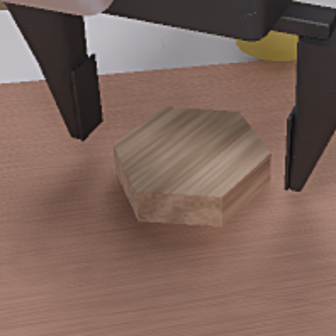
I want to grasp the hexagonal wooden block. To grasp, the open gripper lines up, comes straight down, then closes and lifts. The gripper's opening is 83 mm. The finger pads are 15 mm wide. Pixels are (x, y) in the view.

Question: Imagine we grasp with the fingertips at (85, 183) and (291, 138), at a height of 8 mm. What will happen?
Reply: It's held firmly, and lifts cleanly.
